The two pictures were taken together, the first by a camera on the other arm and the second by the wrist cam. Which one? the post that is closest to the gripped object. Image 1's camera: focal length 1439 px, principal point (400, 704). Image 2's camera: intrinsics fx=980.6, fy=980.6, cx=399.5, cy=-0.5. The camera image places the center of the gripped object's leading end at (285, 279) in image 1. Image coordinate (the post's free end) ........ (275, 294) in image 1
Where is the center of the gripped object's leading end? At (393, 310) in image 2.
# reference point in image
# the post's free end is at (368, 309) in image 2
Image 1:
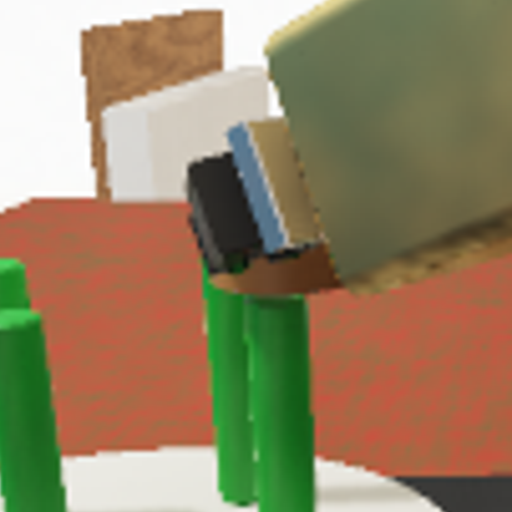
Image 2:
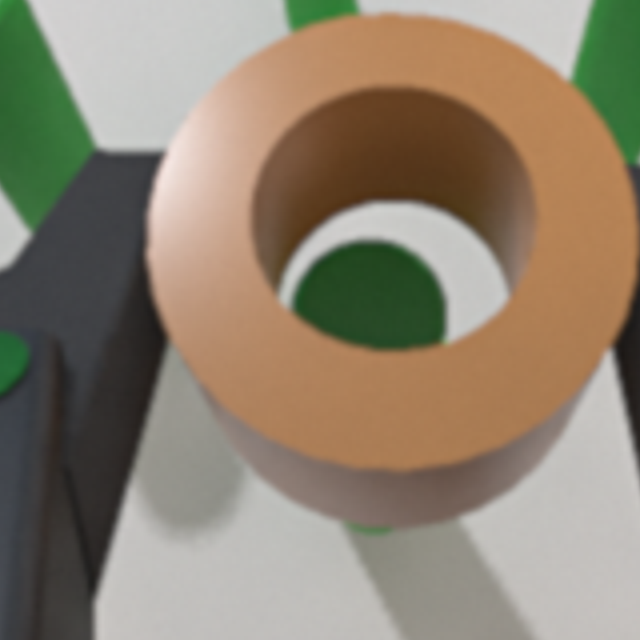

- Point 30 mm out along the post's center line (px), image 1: (267, 152)
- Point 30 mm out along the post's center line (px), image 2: (362, 140)
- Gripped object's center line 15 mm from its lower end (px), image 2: (393, 235)
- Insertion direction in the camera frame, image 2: [-0.01, 0.61, 0.79]
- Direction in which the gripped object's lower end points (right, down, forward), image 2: [0.00, 0.61, 0.79]
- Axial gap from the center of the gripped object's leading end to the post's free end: 3.2 mm
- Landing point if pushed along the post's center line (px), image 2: (393, 323)
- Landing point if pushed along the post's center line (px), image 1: (286, 293)

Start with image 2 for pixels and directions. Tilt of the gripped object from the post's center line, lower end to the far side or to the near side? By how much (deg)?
0°

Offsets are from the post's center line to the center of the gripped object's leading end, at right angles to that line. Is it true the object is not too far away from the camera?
Yes

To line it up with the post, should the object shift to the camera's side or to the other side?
the other side

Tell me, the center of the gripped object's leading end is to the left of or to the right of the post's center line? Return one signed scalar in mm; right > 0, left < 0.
+2.2

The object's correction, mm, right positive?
-2.2 mm

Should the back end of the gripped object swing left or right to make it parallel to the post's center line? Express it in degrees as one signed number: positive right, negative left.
0
